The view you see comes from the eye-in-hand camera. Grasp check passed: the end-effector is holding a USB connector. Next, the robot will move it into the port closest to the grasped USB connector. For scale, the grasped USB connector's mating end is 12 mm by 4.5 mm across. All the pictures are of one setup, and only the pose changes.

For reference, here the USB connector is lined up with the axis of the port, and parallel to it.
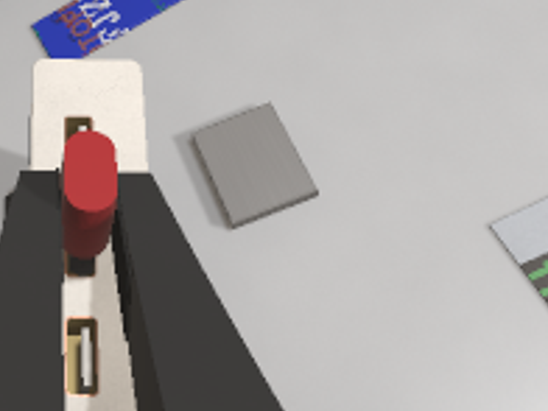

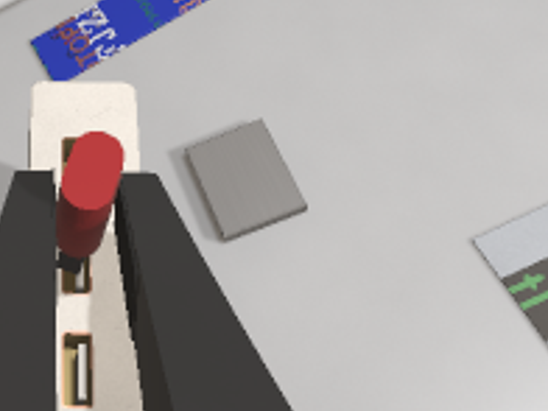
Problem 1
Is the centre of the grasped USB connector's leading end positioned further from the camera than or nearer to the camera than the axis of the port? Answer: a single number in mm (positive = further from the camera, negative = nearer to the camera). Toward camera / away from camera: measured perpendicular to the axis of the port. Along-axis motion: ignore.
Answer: 0.3
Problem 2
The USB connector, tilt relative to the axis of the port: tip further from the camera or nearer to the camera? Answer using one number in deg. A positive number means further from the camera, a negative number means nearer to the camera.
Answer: 0
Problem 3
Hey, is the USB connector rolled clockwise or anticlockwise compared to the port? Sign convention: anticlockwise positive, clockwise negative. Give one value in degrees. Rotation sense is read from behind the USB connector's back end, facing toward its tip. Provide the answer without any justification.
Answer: -19

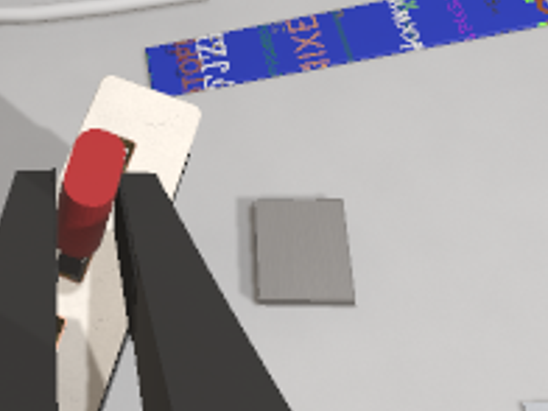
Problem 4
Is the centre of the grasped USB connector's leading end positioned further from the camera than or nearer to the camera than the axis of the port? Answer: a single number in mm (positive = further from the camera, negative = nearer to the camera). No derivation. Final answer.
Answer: -2.9
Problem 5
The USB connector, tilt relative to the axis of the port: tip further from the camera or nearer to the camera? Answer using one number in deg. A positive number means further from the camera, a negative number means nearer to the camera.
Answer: -2
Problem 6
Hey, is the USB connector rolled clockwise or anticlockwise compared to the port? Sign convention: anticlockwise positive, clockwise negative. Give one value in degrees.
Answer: 6

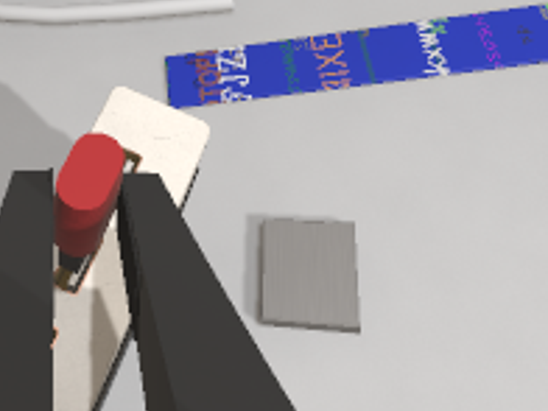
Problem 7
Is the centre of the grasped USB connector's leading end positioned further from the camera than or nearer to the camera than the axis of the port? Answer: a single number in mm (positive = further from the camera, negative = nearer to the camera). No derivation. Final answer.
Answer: 0.0
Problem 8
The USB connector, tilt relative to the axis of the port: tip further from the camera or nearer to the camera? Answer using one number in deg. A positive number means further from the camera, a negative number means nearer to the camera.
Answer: 0
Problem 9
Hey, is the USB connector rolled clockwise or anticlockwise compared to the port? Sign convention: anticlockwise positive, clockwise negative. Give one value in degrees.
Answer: 0

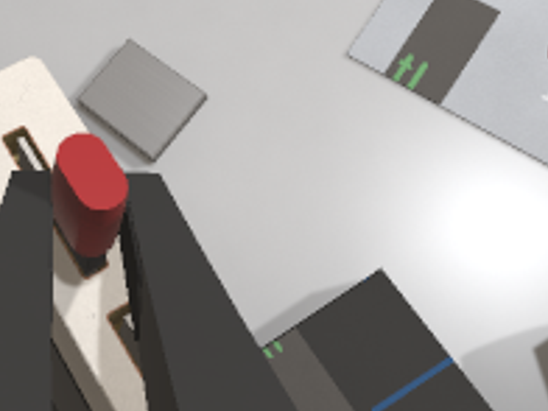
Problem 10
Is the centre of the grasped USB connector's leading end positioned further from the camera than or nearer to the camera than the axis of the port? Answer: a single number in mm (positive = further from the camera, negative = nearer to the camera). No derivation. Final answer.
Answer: 0.1
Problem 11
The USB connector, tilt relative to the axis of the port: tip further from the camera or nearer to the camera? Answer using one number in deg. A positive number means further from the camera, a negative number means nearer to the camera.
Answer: 0
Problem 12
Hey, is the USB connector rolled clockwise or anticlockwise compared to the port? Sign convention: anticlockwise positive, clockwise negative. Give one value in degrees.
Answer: 0

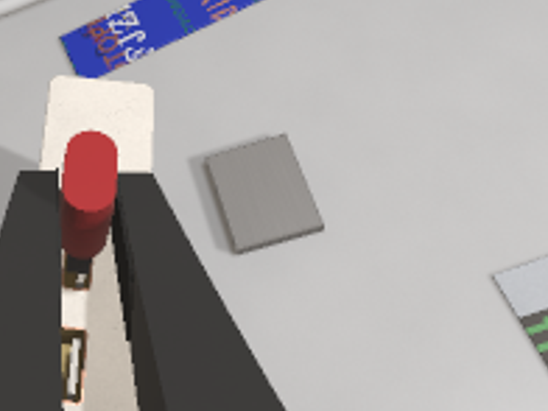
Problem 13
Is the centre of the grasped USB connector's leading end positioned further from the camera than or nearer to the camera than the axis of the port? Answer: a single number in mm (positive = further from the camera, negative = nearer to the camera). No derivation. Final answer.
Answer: -0.2
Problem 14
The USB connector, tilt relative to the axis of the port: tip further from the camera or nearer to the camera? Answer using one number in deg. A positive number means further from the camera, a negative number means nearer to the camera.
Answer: 0
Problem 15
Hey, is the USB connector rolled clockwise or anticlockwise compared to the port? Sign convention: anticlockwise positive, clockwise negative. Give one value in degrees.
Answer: 0

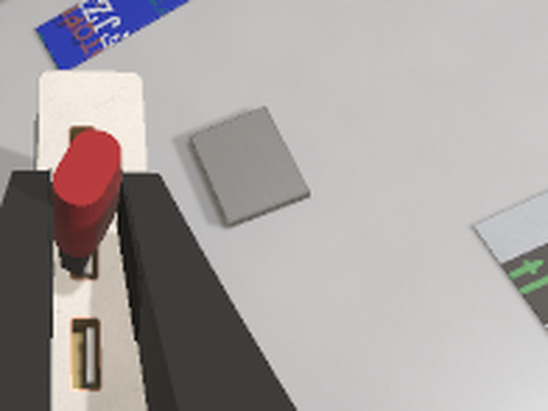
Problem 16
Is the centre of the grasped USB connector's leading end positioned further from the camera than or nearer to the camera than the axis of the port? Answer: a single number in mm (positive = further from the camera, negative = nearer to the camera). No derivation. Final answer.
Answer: -3.3
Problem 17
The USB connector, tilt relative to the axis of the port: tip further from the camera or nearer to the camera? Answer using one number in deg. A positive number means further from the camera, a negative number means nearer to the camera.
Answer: -3
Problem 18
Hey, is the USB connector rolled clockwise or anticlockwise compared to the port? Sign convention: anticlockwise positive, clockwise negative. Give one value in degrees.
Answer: -28
